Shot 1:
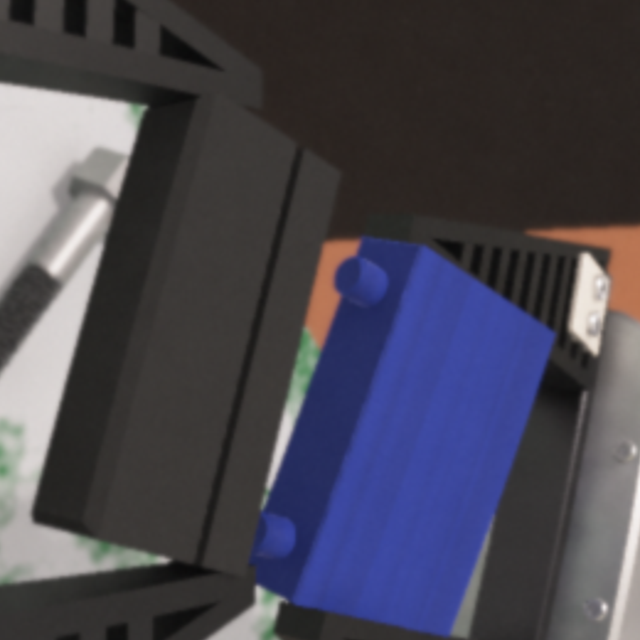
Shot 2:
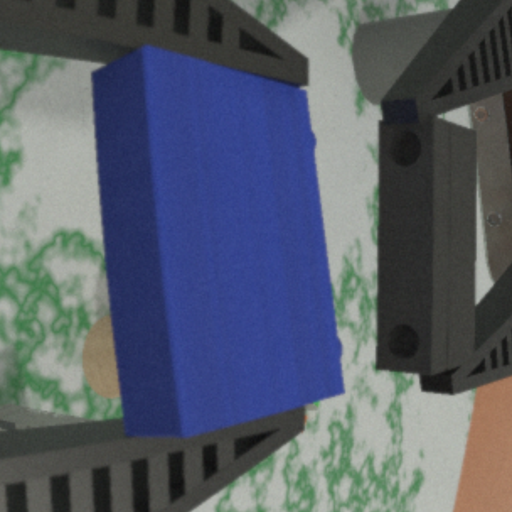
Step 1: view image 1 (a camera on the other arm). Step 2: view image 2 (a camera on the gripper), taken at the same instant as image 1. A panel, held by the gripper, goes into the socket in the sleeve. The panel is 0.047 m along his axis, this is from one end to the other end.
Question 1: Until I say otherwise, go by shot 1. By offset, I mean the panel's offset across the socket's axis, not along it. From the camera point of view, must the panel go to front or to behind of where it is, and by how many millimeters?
To front, 8.8 mm
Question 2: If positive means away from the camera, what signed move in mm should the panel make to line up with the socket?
-8.8 mm
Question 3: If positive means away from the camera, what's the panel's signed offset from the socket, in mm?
+8.8 mm
